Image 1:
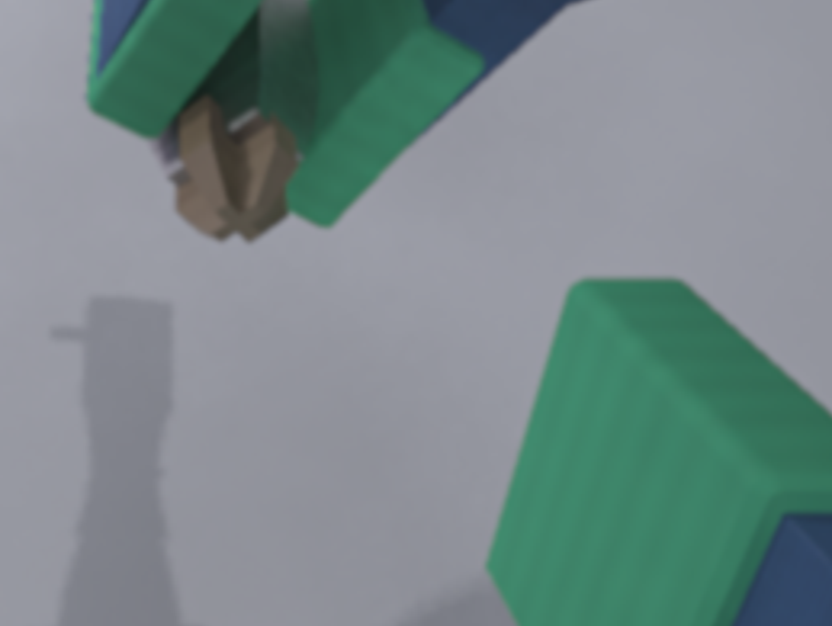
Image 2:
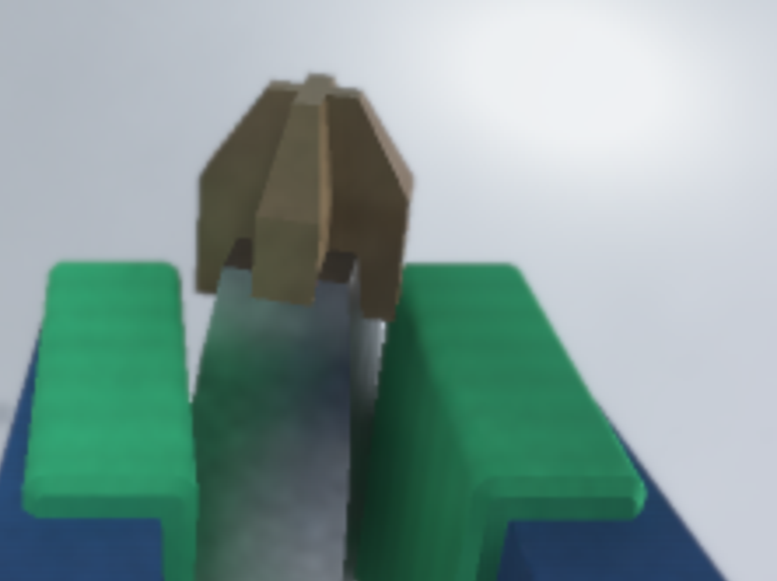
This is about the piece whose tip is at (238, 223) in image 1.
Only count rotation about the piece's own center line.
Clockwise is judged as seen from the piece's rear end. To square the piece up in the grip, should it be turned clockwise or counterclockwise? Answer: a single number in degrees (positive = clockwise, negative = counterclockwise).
17

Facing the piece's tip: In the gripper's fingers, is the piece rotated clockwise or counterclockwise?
clockwise

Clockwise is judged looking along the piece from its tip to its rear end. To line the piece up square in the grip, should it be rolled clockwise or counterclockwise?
counterclockwise
